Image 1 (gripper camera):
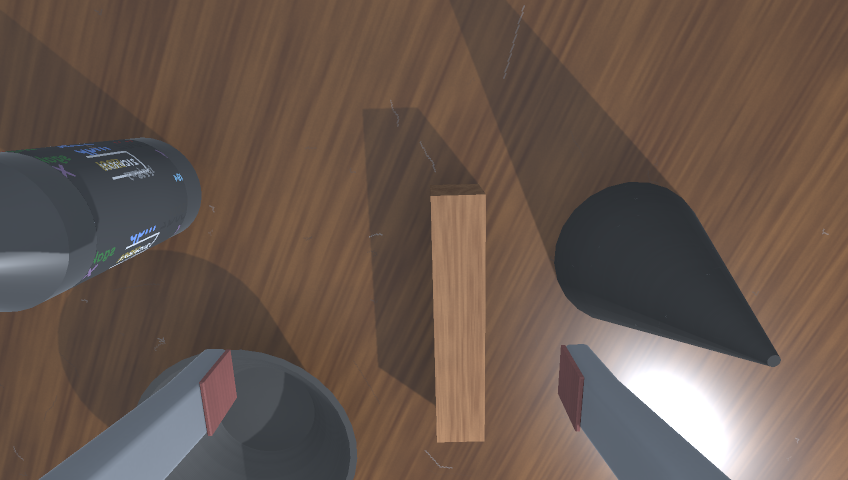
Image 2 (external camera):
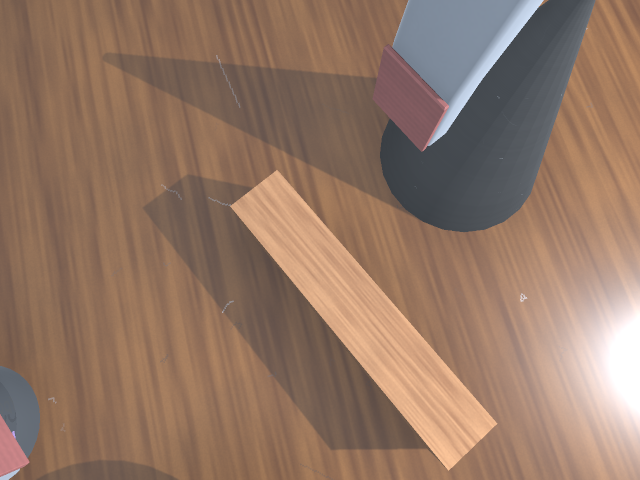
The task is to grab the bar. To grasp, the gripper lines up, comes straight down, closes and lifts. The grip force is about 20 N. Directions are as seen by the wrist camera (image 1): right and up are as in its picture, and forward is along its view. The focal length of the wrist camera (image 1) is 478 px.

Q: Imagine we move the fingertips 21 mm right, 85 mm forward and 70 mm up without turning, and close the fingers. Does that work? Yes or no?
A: Yes
